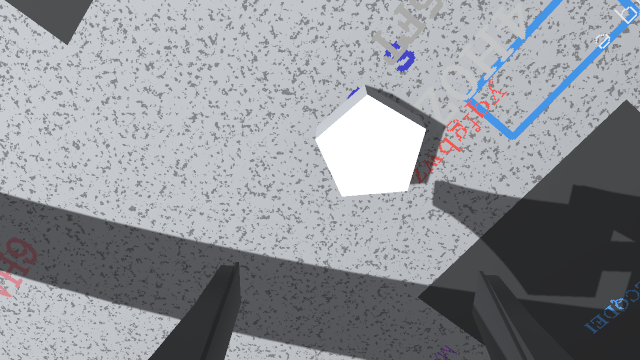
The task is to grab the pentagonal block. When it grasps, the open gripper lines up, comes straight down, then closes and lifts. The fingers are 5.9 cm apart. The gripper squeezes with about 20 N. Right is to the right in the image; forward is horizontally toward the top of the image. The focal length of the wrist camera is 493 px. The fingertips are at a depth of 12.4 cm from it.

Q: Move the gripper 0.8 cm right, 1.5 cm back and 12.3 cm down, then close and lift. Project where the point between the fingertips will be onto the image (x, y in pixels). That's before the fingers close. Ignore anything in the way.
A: (362, 169)

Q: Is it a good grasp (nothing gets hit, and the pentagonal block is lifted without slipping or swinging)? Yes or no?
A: Yes

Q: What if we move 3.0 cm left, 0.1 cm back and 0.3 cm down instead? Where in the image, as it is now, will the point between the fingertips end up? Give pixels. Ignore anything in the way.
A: (240, 280)

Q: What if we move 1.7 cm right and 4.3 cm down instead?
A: (403, 213)
